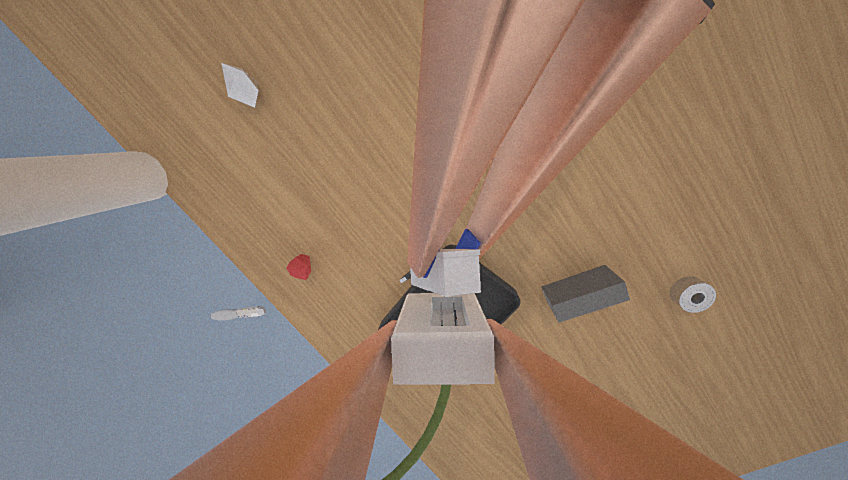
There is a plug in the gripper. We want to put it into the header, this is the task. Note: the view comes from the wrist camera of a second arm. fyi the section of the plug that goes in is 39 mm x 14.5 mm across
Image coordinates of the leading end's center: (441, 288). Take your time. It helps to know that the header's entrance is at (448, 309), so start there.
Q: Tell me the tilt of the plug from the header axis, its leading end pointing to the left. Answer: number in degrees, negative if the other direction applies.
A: -2
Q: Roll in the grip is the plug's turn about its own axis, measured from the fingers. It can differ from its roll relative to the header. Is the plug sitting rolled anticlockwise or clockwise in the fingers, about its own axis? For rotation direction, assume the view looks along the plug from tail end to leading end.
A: clockwise
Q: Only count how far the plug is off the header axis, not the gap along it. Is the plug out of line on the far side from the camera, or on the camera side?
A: On the camera side, 2.3 mm.
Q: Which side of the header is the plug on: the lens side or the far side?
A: the lens side
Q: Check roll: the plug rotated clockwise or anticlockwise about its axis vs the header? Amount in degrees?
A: 23° anticlockwise
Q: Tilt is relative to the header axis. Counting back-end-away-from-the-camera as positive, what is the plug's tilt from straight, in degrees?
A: 5 degrees
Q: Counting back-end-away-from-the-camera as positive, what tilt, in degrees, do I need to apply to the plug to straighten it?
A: -5 degrees
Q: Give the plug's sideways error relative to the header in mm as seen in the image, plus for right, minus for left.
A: -2.5 mm
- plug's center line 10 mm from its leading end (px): (440, 264)
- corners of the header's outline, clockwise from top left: (432, 297), (462, 296), (470, 325), (430, 326)
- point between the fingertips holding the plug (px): (440, 266)
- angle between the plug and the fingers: 43°
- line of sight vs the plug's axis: 81°
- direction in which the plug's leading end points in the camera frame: [0.06, 1.00, 0.00]
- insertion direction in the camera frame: [0.03, 1.00, 0.09]
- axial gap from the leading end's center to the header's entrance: 9.9 mm
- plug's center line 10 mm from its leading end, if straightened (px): (441, 265)
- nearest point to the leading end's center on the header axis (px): (447, 286)
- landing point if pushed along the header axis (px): (442, 311)
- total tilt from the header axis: 5°
